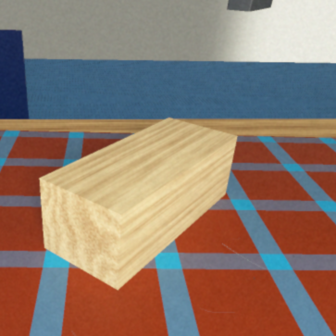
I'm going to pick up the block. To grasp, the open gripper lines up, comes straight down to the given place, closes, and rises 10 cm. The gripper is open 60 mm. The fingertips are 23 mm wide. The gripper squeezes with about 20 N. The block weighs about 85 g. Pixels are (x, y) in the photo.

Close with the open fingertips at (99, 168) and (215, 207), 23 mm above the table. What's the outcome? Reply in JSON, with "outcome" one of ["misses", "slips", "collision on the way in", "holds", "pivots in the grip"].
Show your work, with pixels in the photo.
Way in: clear.
The fingers overlap it by 12 mm from their tips.
Width at the pads: 40 mm
Once gripped, the pads press on it head-on.
Weight: about 85 g
Center of mass: (148, 187), 7 mm horizontally from the middle of where it's gripped
The pads can hold that.
Answer: {"outcome": "holds"}
